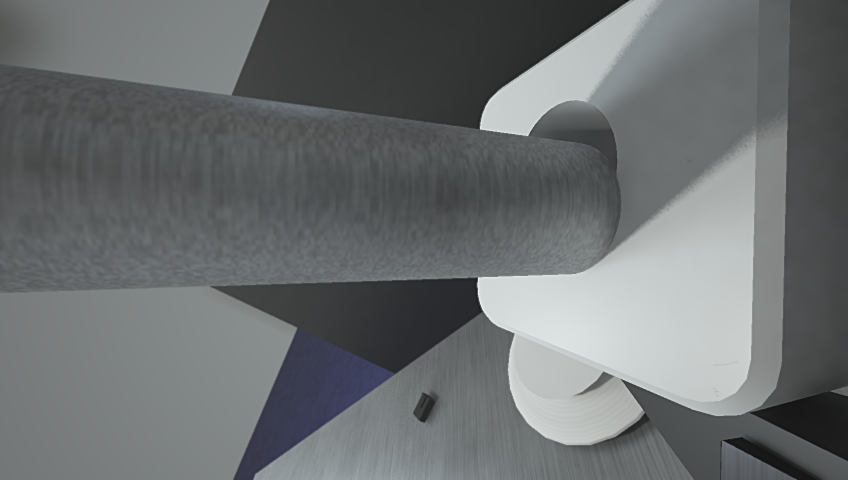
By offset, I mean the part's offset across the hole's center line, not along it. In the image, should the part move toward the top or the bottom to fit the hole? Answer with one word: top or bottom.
top

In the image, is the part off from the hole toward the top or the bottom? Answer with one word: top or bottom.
bottom

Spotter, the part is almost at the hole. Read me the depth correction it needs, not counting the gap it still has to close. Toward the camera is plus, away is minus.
-3 mm
